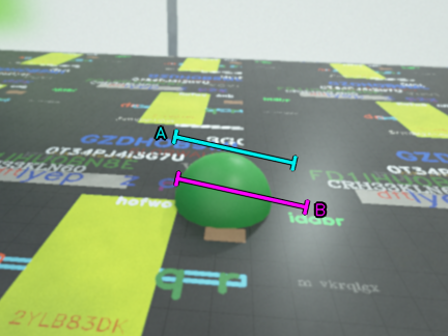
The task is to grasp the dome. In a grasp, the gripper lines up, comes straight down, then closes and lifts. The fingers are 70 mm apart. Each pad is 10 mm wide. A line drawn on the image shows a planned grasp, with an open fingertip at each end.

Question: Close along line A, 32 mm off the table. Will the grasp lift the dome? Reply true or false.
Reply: false
